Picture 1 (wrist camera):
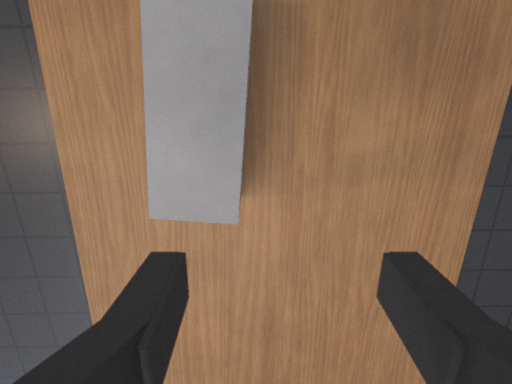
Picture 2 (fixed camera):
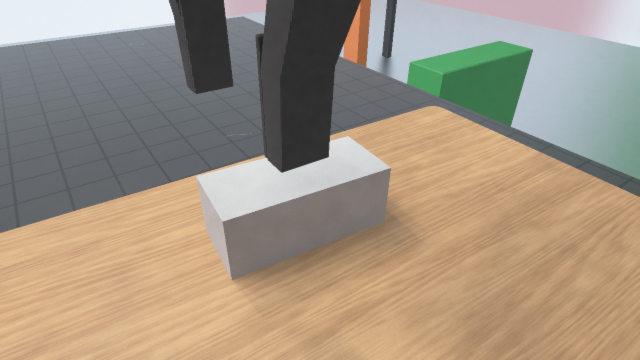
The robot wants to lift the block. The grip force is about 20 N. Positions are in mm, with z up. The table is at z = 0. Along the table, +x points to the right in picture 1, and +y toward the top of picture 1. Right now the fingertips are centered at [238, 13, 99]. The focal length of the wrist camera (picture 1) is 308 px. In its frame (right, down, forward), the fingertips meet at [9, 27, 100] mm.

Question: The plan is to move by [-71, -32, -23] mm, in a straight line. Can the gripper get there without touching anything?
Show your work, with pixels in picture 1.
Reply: Path of the gripper's tip: [283, 274] to [111, 307]
Height above the table: 99 mm to 75 mm
Nothing is in the way.
Answer: Yes
